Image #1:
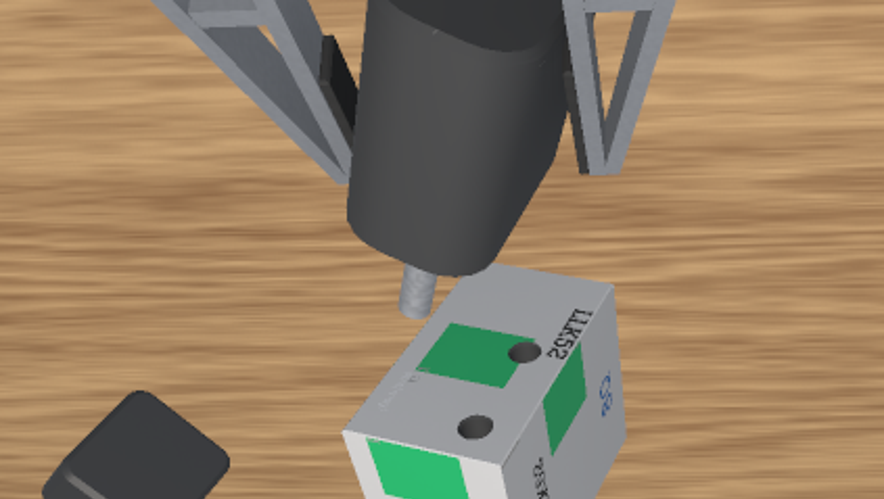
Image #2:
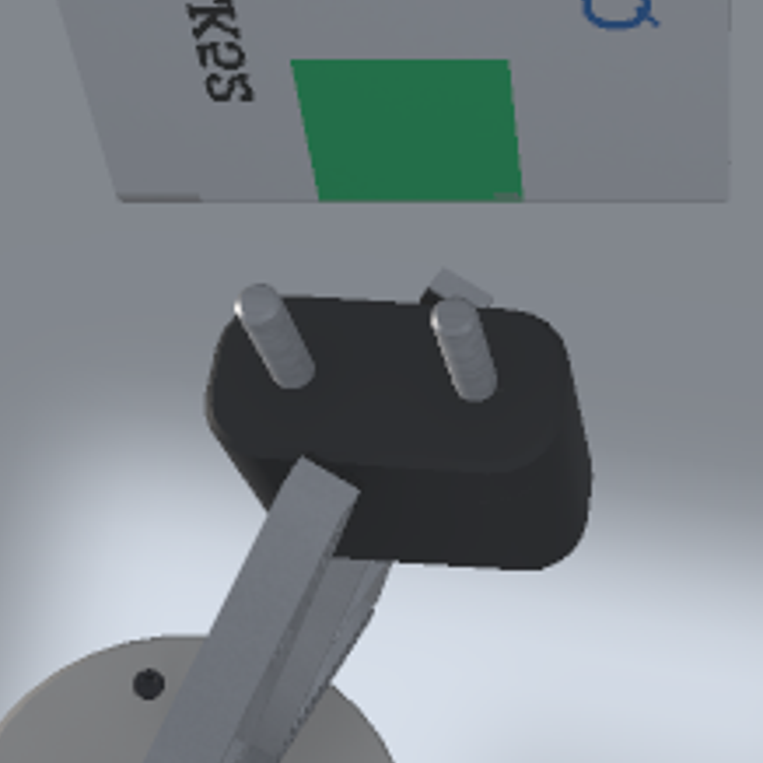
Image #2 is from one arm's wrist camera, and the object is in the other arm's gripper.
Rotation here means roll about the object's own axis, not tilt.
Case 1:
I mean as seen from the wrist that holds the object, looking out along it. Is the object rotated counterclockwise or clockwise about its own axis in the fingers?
clockwise
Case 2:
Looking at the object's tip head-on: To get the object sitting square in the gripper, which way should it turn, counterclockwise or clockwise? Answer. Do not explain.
clockwise
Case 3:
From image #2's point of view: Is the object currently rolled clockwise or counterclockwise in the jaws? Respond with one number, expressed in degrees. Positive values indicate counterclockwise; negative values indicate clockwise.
+16
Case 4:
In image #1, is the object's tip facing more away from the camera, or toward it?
away
